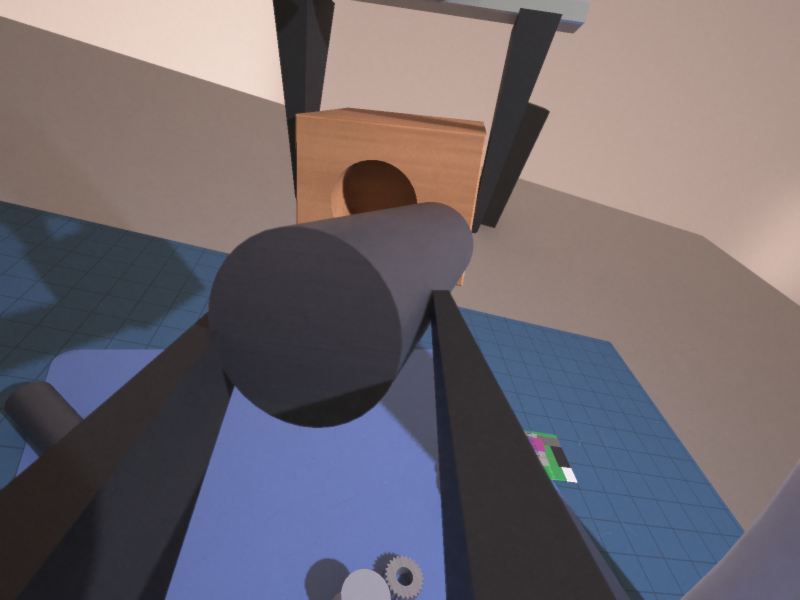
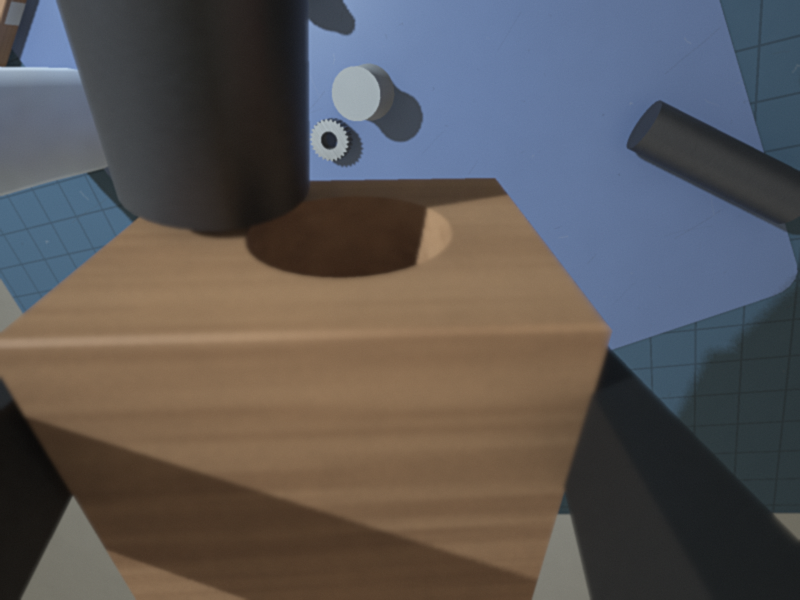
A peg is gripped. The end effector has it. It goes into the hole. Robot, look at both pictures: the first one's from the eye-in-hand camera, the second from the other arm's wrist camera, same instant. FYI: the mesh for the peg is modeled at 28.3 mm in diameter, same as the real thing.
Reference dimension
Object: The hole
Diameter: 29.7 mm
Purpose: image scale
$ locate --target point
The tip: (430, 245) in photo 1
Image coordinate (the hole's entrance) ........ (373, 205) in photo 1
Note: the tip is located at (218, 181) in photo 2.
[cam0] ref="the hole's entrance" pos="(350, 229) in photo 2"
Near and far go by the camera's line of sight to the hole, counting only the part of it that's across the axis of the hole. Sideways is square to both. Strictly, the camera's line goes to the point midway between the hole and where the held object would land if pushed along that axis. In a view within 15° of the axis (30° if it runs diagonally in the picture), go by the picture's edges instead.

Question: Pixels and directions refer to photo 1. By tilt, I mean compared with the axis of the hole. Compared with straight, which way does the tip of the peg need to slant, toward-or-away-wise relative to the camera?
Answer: Toward the camera
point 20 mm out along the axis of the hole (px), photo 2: (340, 78)
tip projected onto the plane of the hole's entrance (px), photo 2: (224, 208)
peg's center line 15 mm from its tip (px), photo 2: (203, 81)
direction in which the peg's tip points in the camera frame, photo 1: [0.25, -0.24, 0.94]
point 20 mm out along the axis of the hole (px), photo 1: (360, 220)
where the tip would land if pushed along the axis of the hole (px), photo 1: (431, 241)
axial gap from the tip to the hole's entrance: 4.4 mm
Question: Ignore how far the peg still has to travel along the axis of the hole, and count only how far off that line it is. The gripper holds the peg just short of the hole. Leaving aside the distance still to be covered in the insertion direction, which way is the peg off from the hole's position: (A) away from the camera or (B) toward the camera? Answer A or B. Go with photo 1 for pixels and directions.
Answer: A
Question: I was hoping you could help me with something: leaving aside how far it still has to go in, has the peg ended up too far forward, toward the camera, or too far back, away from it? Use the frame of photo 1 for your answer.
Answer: back
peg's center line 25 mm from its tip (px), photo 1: (414, 255)
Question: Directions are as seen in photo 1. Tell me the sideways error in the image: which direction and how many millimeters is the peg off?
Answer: Right, 23.2 mm
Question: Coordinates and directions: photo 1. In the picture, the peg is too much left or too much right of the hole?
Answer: Too much right
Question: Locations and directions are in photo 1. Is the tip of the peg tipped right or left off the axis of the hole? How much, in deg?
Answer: 10° right
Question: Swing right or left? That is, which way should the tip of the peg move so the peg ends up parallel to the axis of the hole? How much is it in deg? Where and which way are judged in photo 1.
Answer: 10° left
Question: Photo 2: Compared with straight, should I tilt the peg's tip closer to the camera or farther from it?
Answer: Closer to the camera.
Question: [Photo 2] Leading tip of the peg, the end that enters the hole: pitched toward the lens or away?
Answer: Away
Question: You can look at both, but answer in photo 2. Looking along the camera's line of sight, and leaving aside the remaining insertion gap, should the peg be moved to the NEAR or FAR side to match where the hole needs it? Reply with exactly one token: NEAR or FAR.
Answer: NEAR
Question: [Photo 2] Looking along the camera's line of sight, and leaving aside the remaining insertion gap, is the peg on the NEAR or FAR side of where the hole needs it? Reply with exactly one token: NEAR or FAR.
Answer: FAR
